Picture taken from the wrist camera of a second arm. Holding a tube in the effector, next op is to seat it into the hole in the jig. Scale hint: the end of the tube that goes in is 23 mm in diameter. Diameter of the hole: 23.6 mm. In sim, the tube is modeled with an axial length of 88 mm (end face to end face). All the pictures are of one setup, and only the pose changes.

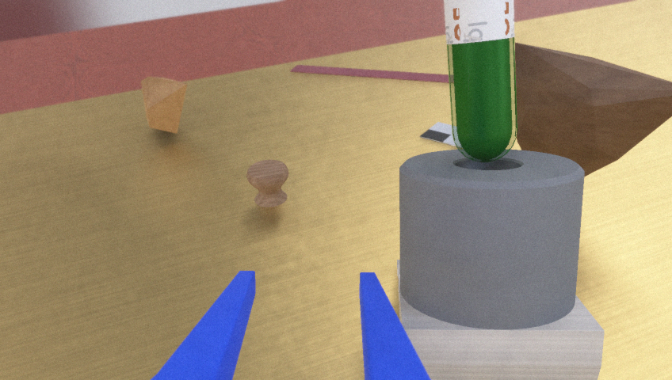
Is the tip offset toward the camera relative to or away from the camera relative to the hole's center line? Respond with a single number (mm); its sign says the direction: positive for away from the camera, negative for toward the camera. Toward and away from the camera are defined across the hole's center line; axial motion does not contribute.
1.8
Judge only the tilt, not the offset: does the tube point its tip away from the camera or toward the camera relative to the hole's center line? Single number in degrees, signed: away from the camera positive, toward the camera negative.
2.0
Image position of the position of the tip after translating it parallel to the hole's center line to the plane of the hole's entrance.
(485, 162)
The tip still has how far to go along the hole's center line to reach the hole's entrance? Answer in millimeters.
0.3 mm

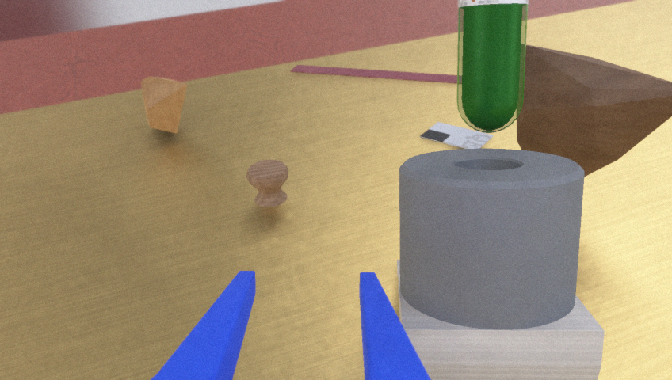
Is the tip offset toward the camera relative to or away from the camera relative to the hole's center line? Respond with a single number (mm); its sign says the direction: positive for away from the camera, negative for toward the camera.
0.0
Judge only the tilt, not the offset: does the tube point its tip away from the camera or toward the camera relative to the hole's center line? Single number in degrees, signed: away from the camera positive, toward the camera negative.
0.0
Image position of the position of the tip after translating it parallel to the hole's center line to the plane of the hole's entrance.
(487, 163)
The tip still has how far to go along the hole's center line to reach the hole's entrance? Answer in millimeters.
11.5 mm

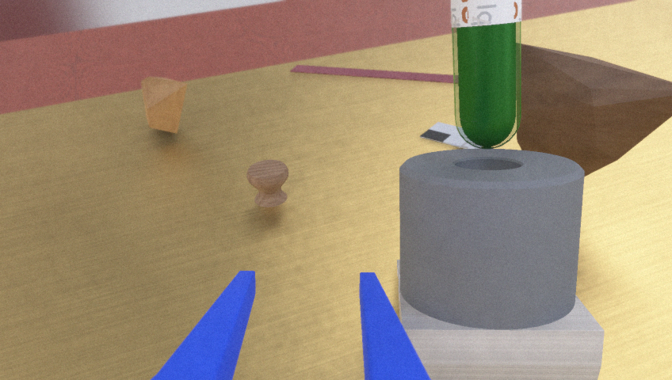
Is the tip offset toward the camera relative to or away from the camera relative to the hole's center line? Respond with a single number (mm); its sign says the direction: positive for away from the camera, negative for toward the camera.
-0.1
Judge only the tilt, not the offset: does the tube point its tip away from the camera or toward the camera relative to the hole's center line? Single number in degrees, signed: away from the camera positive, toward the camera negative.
3.4
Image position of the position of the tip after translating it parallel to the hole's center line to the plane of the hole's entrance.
(487, 163)
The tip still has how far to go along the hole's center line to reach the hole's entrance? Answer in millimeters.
5.7 mm

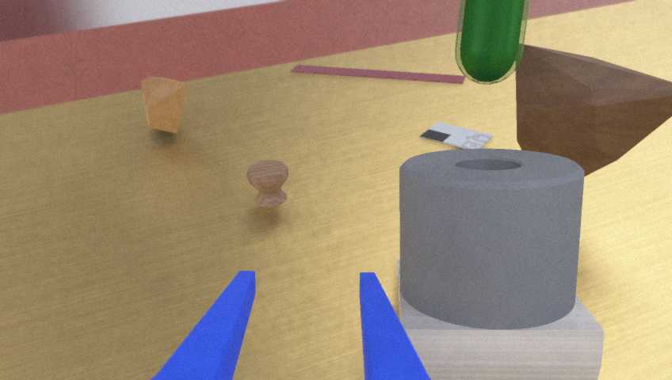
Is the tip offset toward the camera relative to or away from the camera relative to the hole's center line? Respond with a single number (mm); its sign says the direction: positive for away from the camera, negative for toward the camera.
-0.6
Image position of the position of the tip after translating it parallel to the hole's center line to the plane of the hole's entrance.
(481, 163)
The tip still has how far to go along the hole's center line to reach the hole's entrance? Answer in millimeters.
28.7 mm

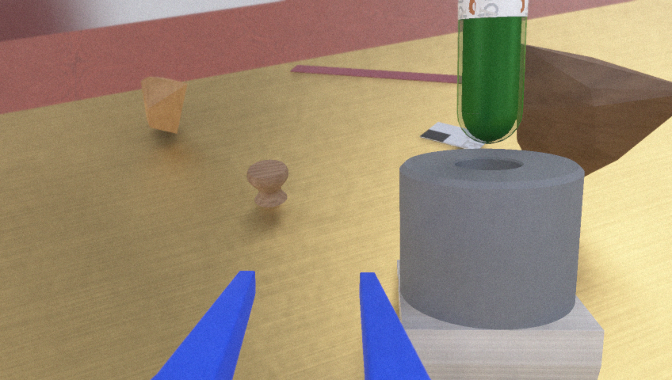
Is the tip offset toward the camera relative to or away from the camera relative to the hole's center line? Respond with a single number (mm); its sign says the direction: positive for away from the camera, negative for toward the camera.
0.0
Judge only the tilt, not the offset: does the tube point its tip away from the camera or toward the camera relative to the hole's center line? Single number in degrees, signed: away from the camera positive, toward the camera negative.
0.3
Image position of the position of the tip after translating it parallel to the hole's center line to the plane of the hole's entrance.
(487, 163)
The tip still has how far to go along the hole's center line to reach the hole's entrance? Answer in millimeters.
7.5 mm

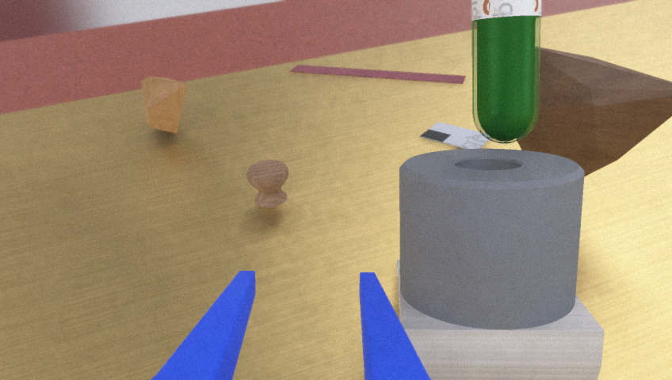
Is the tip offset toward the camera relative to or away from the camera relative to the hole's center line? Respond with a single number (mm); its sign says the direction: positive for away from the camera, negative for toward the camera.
2.0
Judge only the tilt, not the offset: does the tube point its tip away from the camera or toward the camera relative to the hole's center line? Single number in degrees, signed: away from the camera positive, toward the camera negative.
-1.4
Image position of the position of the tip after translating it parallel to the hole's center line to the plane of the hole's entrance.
(504, 162)
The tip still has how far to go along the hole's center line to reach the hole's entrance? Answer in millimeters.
7.3 mm

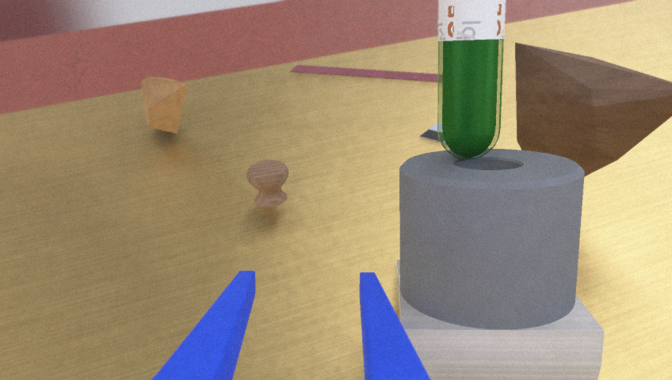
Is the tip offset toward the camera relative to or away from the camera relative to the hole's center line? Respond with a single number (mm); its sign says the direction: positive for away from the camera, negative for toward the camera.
5.7
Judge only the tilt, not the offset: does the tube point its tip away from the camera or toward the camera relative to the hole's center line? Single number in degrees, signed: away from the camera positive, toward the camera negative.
0.0
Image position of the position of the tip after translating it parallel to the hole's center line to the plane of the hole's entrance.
(467, 159)
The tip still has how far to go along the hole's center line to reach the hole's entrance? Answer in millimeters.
0.5 mm

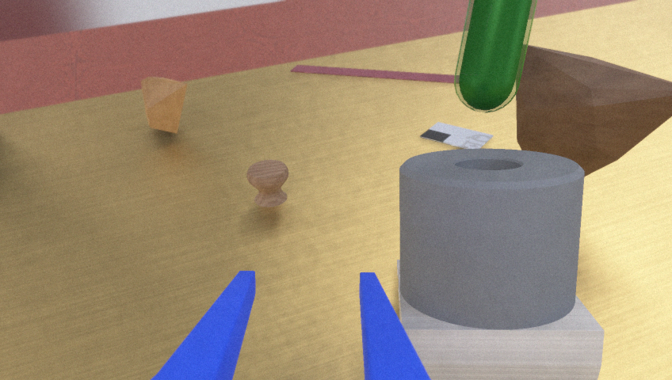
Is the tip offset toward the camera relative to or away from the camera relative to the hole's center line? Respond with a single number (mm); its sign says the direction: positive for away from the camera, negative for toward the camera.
2.0
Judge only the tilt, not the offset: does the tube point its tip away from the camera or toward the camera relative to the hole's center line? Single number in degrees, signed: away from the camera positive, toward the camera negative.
-7.3
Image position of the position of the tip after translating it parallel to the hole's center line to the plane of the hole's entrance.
(478, 161)
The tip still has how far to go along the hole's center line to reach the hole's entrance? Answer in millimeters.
18.6 mm
